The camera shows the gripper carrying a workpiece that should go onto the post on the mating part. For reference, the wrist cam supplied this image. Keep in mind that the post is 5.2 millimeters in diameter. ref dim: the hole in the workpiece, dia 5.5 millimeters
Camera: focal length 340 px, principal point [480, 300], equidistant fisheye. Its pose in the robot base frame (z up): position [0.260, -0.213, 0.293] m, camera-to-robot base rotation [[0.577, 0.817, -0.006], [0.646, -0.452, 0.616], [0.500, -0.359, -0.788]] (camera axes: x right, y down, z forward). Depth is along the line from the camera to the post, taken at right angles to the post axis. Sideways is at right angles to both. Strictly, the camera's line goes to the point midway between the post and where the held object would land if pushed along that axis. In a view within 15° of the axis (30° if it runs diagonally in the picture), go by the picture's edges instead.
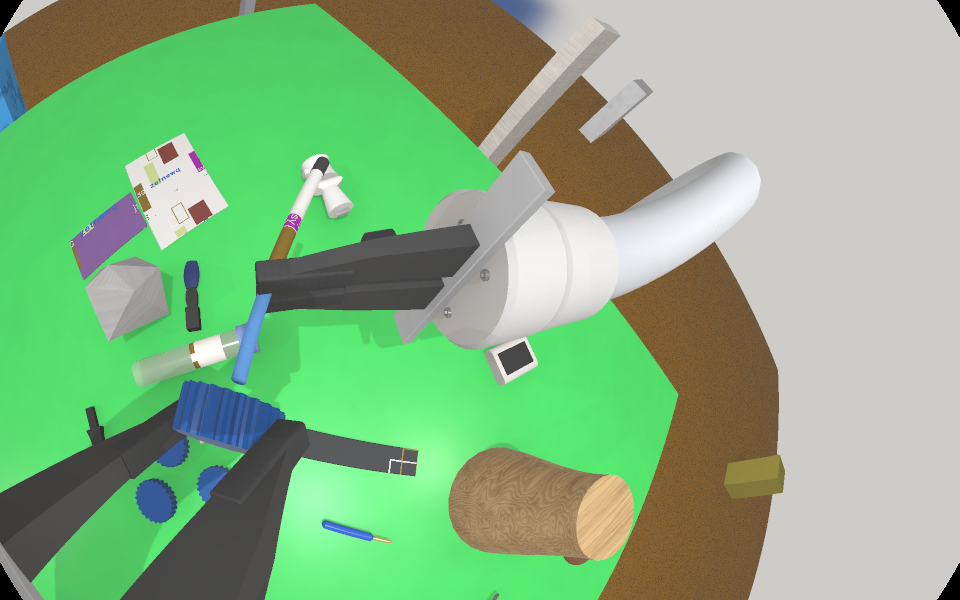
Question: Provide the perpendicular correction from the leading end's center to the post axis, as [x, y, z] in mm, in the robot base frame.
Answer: [0.0, 0.0, 0.0]

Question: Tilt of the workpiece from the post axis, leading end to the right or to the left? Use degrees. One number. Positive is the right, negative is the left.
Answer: 0.0

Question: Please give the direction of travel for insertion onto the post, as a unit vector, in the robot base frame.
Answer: [-0.70, 0.70, -0.14]

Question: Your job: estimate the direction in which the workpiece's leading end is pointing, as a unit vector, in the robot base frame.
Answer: [-0.70, 0.70, -0.14]

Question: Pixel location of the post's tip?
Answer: [238, 382]

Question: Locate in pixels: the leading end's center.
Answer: [233, 401]

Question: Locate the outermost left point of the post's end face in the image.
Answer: [232, 380]

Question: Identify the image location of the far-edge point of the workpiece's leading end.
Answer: [232, 409]

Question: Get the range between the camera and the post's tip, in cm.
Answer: 11.5 cm

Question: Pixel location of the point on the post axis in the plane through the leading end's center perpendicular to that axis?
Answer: [233, 401]

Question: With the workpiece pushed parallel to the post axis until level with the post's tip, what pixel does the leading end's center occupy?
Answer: [238, 382]
